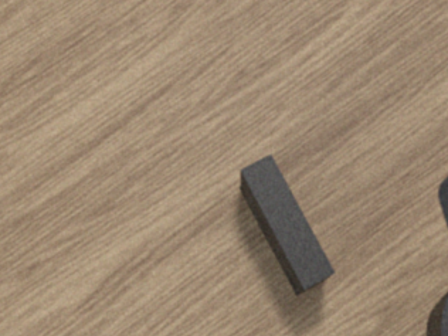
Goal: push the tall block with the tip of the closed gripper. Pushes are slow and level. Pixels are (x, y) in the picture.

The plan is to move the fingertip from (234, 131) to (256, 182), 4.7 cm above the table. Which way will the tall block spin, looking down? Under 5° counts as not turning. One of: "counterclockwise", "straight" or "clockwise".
straight
